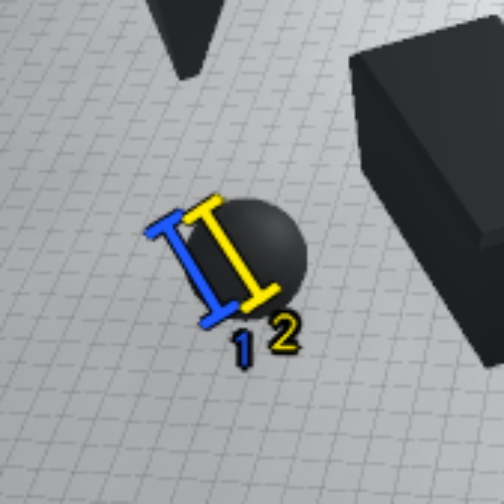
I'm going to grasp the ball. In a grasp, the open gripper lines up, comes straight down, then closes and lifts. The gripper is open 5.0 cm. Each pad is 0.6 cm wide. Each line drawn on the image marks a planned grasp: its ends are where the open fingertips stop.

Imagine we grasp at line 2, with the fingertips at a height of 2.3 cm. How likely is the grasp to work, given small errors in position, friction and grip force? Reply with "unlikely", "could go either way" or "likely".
likely
